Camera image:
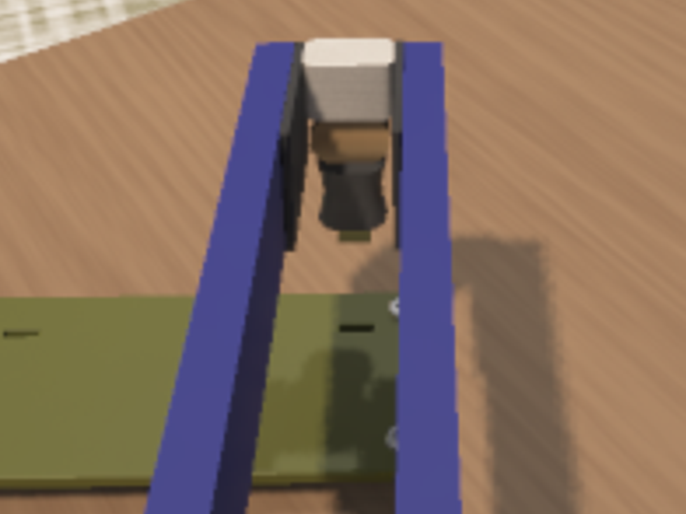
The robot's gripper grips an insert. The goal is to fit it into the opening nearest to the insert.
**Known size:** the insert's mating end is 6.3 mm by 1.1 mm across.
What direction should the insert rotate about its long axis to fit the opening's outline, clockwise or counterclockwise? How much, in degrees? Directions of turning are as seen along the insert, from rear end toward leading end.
Hard to tell from this view: somewhere between 18° clockwise and 14° counterclockwise. A closer look or another angle would help.
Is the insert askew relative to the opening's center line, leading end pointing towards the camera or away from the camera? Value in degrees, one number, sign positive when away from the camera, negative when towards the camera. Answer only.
0
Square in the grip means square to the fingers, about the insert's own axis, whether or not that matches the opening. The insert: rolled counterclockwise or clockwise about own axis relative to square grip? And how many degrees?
Hard to tell from this view: probably between 17° clockwise and 15° counterclockwise. I'd look again from closer, or from another side.
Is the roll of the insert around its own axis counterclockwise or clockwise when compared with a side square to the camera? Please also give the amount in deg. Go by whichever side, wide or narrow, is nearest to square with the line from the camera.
Hard to tell from this view: probably between 29° clockwise and 4° counterclockwise. A closer look or another angle would help.
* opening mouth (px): [356, 327]
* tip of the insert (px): [354, 241]
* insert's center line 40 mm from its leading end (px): [349, 55]
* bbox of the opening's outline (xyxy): [338, 324, 374, 331]
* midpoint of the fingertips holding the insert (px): [351, 96]
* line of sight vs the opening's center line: 45°
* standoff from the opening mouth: 20.5 mm
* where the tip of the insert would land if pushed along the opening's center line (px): [356, 327]
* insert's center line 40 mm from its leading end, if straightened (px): [349, 55]
